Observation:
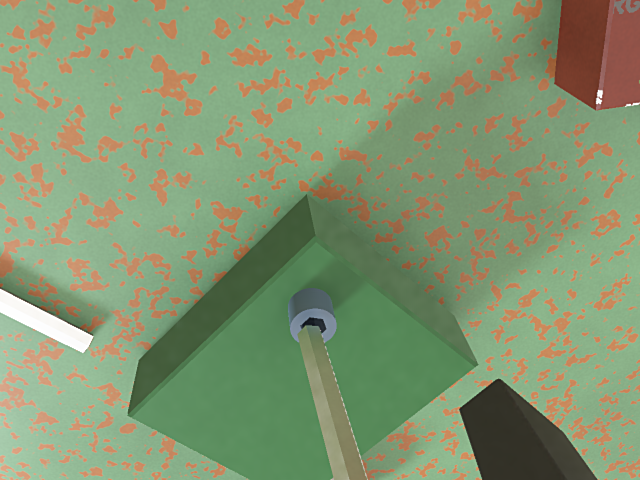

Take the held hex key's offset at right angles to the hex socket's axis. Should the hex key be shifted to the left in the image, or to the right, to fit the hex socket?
It should be shifted to the right.
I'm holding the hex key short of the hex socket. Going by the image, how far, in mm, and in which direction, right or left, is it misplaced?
1.0 mm, left
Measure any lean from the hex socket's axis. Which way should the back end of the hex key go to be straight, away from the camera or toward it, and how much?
Away from the camera, 2.9 degrees.
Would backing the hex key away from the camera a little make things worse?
No
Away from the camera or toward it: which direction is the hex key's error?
Toward the camera.
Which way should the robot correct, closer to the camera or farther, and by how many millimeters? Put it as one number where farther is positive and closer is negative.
+0.8 mm
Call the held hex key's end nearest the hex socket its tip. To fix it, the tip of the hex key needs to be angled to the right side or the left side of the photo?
It needs to be angled to the right side.
